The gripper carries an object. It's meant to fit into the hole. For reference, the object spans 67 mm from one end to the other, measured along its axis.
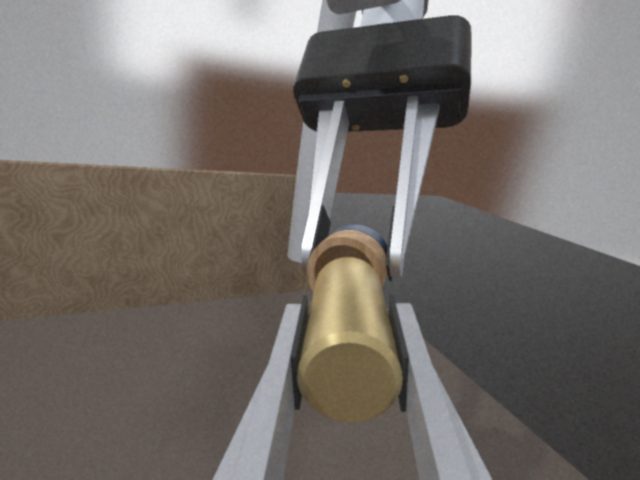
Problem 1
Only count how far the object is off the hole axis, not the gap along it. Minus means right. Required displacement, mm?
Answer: 4 mm
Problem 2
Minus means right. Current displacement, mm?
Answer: -4 mm
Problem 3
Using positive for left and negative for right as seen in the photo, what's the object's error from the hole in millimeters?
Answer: -4 mm
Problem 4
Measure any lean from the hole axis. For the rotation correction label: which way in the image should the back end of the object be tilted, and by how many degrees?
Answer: Left, 14°
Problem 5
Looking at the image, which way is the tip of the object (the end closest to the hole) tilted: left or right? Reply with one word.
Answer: left
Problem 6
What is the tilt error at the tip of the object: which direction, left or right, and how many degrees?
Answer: Left, 14°
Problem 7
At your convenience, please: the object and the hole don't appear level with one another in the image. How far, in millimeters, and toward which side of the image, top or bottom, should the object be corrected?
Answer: Toward the top, 2 mm
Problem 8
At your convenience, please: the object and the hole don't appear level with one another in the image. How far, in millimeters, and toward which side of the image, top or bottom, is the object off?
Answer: Toward the bottom, 2 mm
